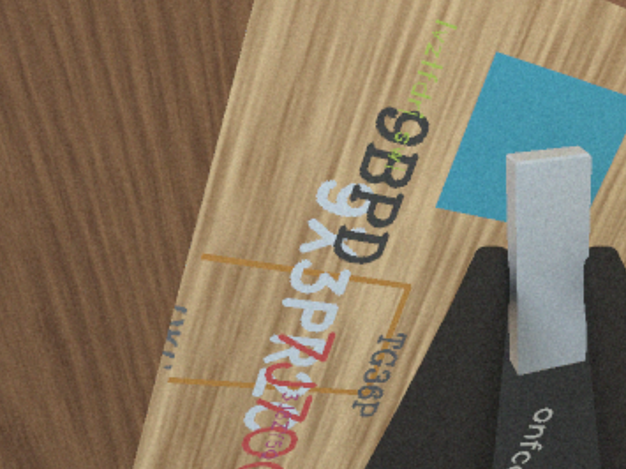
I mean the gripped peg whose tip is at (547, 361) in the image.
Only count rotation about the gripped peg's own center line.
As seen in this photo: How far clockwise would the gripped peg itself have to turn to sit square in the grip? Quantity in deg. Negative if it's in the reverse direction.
20

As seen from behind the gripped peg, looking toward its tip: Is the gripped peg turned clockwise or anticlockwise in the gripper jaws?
anticlockwise

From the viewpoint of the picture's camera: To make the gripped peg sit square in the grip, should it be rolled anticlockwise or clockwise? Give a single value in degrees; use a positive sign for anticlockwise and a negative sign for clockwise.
-20
